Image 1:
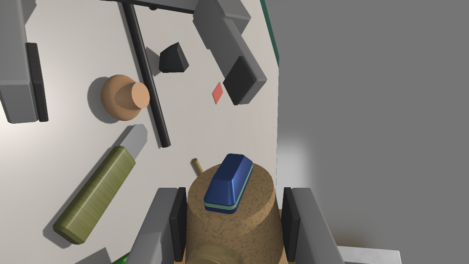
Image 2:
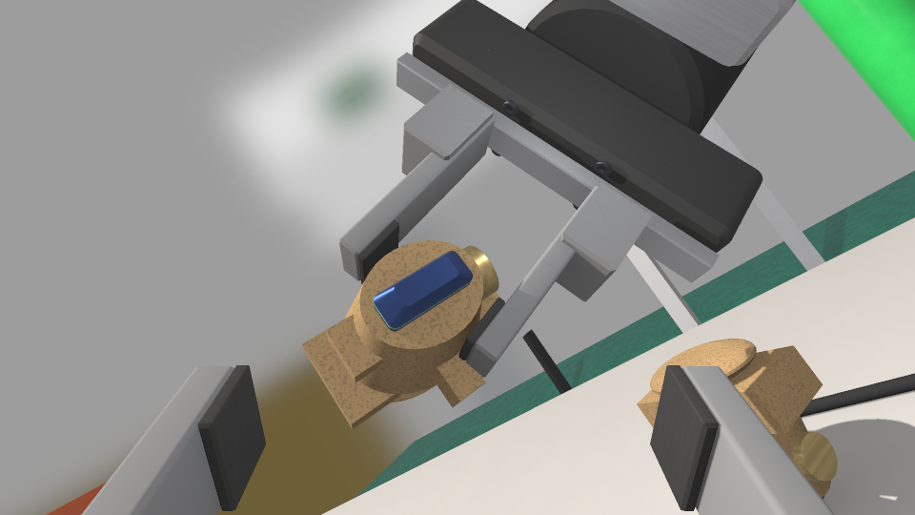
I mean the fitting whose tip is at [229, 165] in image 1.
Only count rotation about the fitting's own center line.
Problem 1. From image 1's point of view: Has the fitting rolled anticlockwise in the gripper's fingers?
no
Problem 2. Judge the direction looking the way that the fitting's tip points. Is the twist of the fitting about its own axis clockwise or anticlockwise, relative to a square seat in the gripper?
anticlockwise
